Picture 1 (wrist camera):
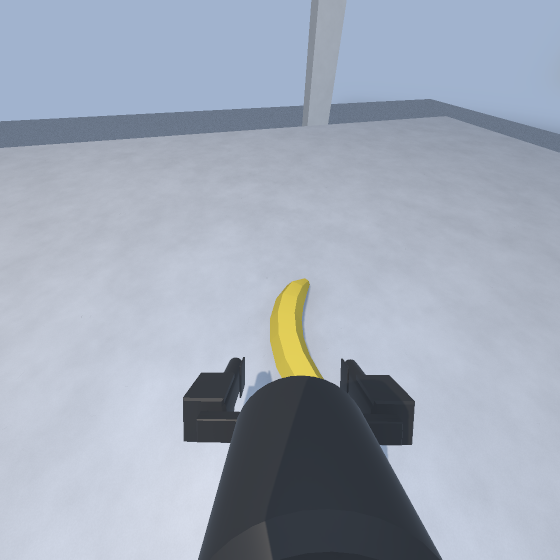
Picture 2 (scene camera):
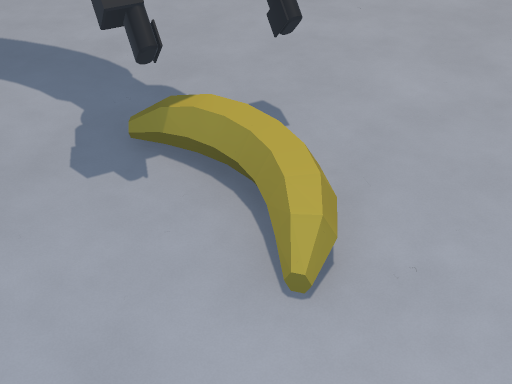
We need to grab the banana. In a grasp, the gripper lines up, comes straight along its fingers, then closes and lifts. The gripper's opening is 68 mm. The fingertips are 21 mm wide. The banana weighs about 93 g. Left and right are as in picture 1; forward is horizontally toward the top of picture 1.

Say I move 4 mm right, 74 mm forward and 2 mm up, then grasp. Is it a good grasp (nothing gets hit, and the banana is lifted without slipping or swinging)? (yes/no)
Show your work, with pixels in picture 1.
Open fingertips: [257, 288] and [330, 289]
Their height above the table: 59 mm
Way in: clear.
Between the pads: nothing. They close 31 mm to the side of it.
Answer: no

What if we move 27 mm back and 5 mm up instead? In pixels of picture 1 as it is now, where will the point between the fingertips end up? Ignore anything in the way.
[294, 416]

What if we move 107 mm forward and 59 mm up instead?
[291, 214]
